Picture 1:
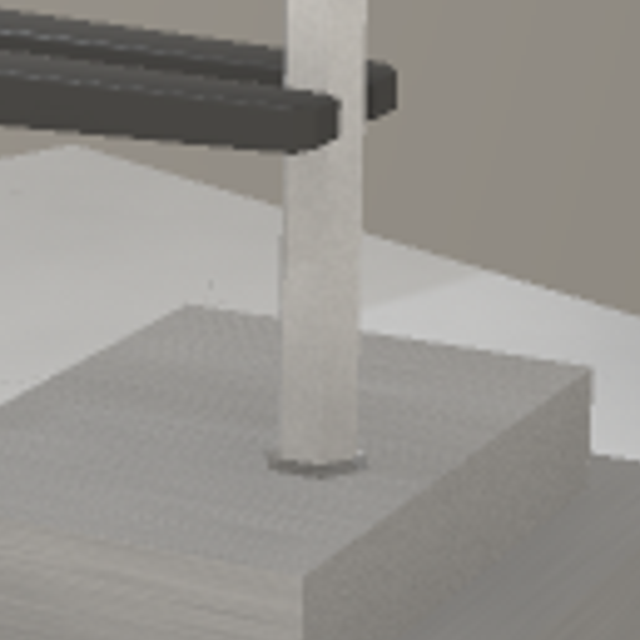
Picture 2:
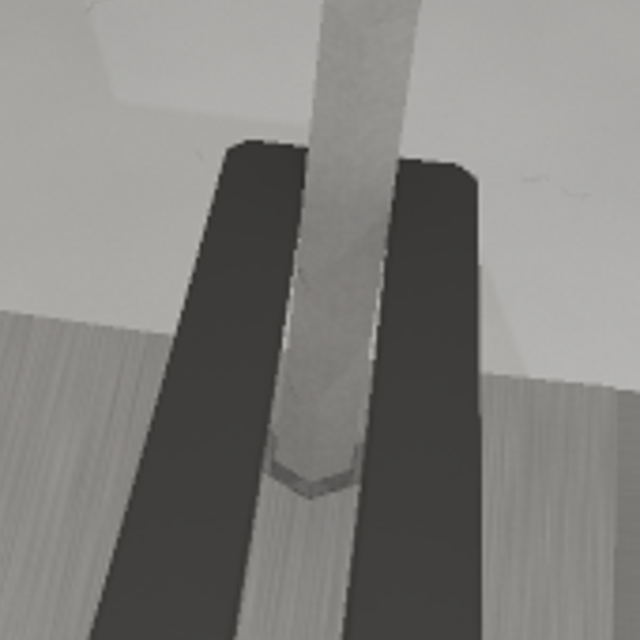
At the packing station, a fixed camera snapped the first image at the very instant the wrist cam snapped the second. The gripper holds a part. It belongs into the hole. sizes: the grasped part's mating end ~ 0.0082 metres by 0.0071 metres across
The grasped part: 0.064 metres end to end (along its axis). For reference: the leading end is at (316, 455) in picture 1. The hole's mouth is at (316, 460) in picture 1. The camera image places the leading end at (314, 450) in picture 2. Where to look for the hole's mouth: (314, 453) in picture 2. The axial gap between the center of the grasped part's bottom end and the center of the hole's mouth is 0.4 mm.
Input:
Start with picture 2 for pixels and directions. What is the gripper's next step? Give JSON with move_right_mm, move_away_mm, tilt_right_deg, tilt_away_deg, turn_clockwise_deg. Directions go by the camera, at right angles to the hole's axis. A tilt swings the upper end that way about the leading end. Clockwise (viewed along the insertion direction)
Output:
{"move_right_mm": 0.0, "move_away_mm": 0.0, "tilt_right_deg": 0, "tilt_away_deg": 0, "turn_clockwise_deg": 0}
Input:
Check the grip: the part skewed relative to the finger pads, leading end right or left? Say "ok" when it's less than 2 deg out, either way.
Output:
ok
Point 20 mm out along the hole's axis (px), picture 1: (320, 258)
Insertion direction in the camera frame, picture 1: [0.02, 0.96, 0.29]
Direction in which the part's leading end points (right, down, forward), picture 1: [0.02, 0.96, 0.29]
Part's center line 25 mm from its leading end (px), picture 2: (338, 273)
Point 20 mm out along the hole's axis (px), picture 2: (332, 315)
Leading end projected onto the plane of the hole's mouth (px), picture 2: (314, 453)
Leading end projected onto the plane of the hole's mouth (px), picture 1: (316, 460)
